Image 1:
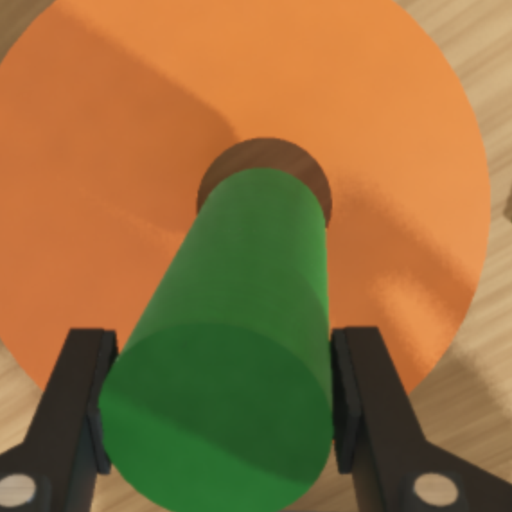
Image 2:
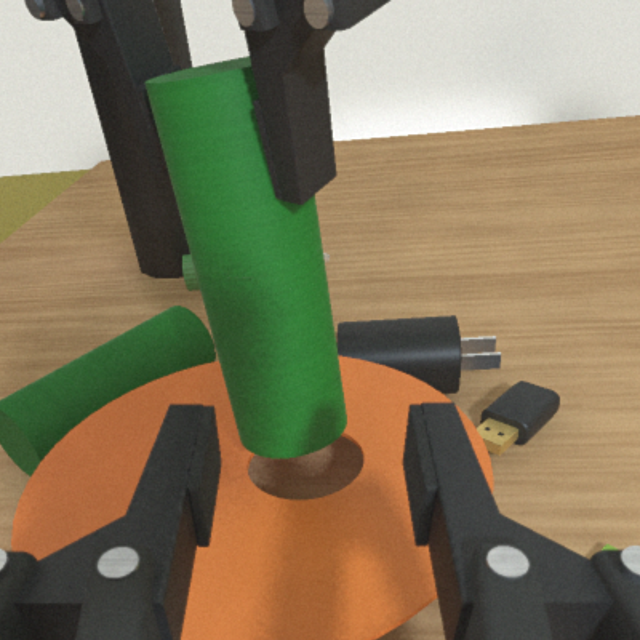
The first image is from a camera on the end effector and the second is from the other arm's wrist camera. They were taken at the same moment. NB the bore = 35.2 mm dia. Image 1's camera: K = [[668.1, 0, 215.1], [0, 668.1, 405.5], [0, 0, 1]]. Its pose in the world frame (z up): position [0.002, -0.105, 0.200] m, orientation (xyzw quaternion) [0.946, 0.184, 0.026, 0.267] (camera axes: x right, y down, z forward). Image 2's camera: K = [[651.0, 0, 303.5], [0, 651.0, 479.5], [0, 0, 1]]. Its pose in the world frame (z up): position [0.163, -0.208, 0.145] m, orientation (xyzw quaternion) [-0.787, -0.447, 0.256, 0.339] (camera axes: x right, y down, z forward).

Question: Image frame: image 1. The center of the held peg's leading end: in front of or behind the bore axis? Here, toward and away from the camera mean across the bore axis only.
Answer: Behind
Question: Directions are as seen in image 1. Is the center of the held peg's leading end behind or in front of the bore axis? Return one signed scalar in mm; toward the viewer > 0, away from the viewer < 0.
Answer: -2
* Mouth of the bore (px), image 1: x=263, y=209
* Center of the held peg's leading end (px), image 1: x=260, y=234
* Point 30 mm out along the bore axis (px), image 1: x=265, y=245
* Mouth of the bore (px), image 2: x=305, y=460
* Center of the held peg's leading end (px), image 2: x=293, y=426
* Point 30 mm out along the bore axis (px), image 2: x=294, y=373
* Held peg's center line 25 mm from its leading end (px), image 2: x=276, y=346
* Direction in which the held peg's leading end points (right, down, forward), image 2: [0.16, 0.79, 0.59]
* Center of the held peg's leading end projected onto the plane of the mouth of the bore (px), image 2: x=298, y=464
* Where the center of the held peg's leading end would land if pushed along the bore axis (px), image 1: x=260, y=218
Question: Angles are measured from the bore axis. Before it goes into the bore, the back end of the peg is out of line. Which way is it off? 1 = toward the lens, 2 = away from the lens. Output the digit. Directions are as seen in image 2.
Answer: 2
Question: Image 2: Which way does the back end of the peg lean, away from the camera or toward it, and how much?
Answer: Away from the camera, 3 degrees.
